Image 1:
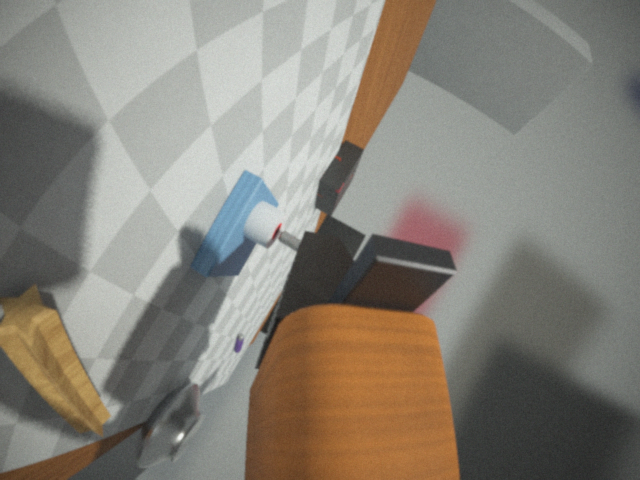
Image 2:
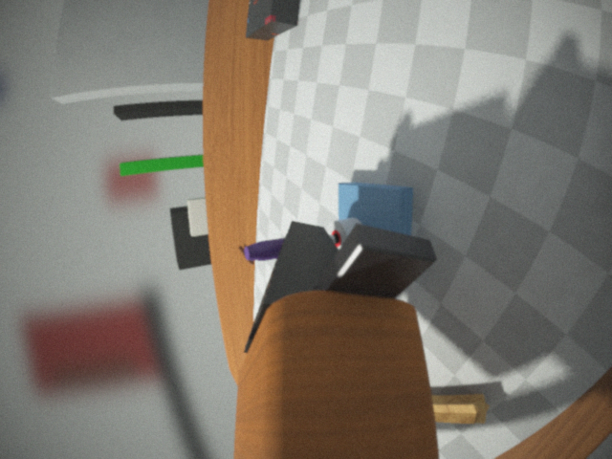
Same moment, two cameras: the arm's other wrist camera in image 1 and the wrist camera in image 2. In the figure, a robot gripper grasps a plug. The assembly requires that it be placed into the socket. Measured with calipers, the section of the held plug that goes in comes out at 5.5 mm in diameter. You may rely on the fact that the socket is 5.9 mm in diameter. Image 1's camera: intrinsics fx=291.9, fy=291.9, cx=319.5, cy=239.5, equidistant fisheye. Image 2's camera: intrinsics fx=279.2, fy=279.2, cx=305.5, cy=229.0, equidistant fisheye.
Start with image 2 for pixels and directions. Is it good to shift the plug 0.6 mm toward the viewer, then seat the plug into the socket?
Not yet. That move goes the wrong way. Move the plug 0.6 mm away from the viewer. Then guide it straight in.
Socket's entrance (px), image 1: [276, 231]
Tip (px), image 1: [280, 235]
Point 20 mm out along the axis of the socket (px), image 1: [315, 253]
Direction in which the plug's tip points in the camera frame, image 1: [-0.86, -0.51, 0.04]
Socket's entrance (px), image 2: [336, 238]
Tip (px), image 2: [333, 239]
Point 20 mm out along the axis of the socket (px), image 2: [301, 245]
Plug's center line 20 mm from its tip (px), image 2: [298, 245]
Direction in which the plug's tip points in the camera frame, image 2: [0.85, -0.11, 0.51]
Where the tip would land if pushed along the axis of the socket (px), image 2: [336, 238]
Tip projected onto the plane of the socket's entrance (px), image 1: [276, 232]
